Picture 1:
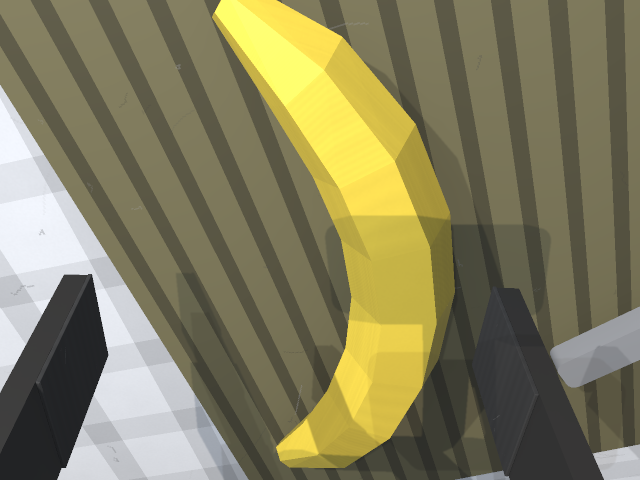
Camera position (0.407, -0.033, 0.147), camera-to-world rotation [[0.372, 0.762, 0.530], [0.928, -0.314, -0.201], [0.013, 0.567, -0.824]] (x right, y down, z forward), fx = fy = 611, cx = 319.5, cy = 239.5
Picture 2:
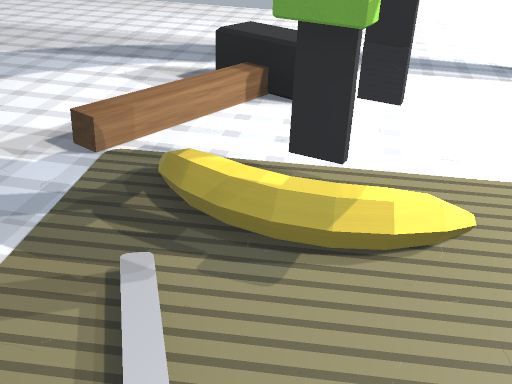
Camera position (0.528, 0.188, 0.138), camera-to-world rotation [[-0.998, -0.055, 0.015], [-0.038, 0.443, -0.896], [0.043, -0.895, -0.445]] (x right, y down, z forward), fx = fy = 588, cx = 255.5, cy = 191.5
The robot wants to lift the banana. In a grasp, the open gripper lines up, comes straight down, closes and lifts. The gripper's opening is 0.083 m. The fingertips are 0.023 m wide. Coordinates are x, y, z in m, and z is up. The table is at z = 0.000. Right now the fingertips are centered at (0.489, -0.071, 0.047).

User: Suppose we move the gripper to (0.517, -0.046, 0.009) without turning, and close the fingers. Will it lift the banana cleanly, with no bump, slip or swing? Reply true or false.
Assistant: true

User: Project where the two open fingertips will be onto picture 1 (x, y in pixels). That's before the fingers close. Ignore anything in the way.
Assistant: (269, 271) and (558, 280)

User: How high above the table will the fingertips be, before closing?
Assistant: 0.009 m
